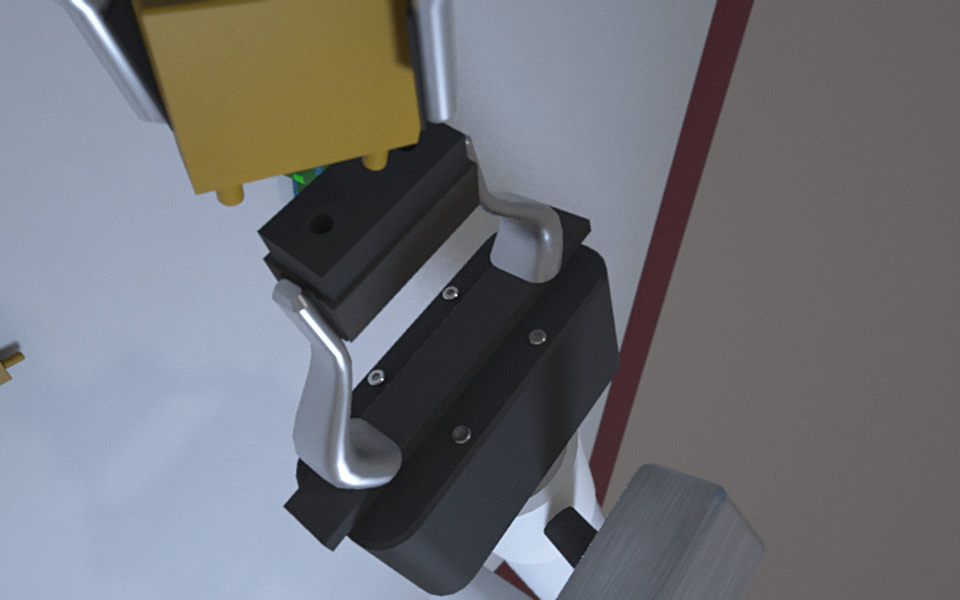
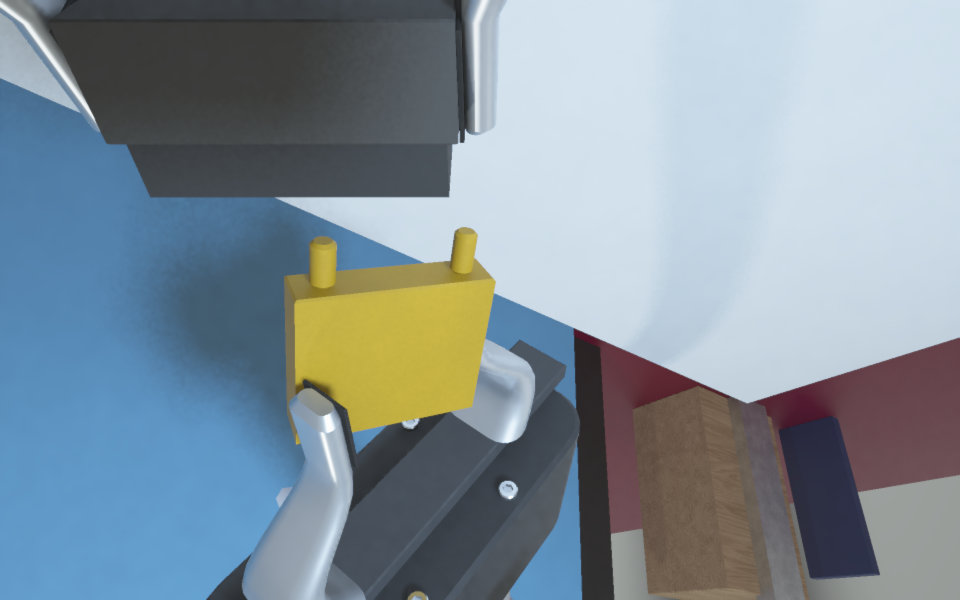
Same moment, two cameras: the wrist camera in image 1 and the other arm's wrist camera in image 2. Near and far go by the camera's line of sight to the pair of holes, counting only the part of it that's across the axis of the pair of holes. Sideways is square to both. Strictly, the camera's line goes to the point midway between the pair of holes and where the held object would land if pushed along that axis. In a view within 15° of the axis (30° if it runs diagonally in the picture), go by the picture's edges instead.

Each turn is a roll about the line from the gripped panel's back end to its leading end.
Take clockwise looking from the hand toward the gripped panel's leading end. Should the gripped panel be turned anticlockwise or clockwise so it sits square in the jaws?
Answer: clockwise

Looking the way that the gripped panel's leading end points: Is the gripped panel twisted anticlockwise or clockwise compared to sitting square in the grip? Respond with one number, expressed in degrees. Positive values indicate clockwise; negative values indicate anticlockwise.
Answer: -27.7

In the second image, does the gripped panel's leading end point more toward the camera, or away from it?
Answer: toward

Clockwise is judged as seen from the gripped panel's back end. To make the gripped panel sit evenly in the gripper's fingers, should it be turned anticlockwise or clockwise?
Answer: clockwise
